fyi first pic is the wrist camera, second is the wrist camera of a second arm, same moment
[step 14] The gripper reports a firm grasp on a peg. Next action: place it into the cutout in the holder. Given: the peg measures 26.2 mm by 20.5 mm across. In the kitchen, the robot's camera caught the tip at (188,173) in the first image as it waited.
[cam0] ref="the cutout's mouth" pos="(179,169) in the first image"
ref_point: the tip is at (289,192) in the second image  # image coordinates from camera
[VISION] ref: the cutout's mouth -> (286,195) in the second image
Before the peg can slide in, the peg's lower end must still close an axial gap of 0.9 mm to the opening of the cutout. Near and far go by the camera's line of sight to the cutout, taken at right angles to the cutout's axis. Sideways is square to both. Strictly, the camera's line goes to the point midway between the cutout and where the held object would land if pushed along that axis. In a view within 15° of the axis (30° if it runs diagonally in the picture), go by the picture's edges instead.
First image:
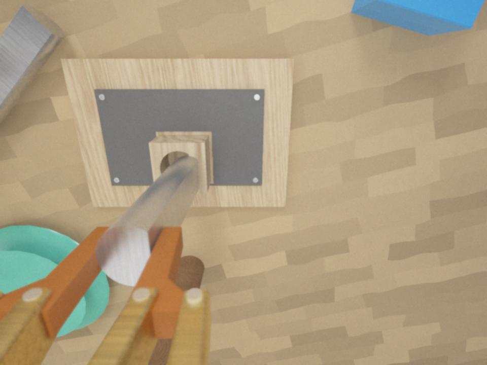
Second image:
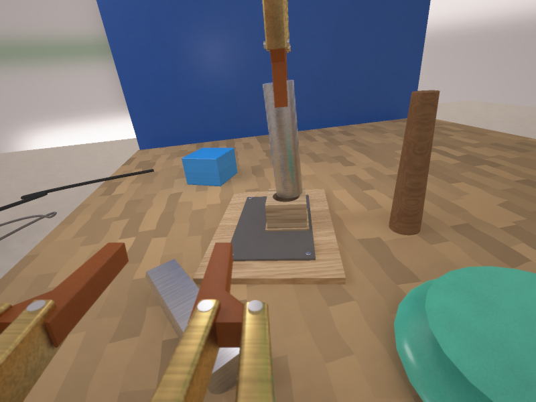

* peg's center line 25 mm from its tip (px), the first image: (179,186)
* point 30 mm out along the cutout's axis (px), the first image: (168,185)
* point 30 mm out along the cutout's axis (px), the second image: (284,166)
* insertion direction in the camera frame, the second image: [0.08, 0.90, 0.43]
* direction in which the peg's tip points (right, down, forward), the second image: [0.13, 0.88, 0.45]
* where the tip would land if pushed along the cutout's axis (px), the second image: (289,193)
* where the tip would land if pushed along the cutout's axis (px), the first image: (188,173)
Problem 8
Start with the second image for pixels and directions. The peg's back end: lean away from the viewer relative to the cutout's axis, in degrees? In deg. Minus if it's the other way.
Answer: -2
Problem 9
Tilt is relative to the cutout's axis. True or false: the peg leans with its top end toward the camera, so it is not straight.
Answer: True
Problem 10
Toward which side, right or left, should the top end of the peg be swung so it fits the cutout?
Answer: right
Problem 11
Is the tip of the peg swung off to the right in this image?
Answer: Yes.
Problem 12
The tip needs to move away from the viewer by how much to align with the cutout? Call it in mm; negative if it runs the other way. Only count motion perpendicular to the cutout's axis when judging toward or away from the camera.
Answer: -6.1
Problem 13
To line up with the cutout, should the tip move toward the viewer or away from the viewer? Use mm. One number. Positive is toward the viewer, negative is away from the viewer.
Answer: 6.1
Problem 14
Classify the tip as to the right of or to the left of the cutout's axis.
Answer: right
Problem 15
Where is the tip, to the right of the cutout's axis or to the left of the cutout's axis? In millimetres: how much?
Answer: right, 3.4 mm
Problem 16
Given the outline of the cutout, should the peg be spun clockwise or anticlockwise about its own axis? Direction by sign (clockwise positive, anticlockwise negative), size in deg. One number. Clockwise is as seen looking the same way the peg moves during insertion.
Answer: 0
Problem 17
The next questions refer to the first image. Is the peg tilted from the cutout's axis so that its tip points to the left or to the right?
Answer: right
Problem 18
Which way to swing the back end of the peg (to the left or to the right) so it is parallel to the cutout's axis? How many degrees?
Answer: right, 3°
